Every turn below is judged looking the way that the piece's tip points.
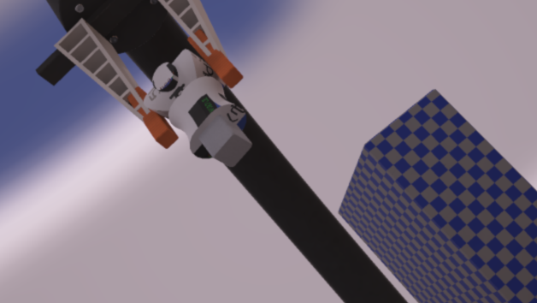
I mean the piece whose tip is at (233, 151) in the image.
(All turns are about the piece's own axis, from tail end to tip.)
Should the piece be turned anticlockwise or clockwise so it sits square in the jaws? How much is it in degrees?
9° anticlockwise
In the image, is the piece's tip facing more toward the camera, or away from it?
toward
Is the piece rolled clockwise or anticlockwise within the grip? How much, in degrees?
9° clockwise
